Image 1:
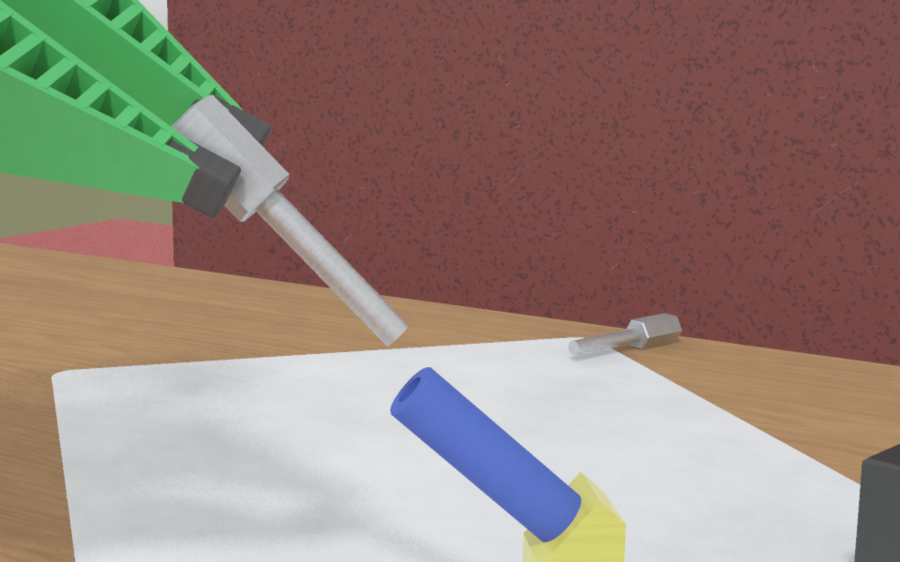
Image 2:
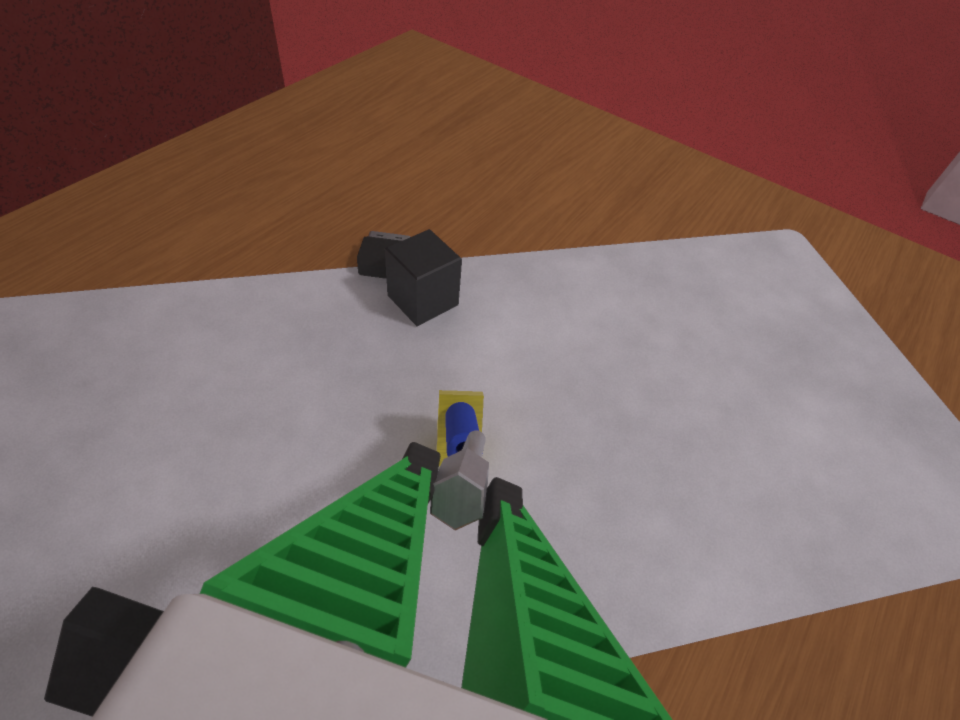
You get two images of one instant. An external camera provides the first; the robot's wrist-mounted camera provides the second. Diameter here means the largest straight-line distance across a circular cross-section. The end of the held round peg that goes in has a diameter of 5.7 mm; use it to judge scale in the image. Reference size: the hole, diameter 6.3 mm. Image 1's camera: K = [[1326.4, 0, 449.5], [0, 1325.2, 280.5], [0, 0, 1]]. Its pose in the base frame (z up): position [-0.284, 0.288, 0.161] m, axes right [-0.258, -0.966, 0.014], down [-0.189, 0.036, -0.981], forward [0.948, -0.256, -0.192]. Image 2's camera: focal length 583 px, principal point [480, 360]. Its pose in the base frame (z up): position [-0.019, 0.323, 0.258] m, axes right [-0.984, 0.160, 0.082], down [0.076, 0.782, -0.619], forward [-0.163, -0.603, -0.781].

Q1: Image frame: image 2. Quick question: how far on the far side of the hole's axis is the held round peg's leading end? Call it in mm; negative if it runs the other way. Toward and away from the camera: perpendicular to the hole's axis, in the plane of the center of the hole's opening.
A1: -6.2

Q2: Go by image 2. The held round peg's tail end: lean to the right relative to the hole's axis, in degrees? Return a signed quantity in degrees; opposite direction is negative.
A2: -6.9

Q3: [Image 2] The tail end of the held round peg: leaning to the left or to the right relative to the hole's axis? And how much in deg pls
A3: left, 6.9°

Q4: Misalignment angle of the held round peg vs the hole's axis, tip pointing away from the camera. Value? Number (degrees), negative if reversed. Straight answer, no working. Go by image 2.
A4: 5.8

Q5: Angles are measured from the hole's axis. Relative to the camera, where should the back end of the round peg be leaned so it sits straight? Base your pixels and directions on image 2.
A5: Away from the camera
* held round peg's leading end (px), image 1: [398, 335]
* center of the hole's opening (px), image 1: [409, 389]
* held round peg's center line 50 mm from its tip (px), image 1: [212, 144]
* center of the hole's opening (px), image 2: [464, 450]
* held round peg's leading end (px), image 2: [476, 439]
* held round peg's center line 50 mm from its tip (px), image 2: [459, 491]
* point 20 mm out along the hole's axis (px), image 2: [467, 473]
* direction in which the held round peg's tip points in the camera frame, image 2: [0.07, -0.09, 0.99]
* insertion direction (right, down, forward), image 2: [-0.07, -0.17, 0.98]
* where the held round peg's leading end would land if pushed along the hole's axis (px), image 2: [474, 430]
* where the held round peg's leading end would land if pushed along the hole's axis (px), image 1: [434, 367]
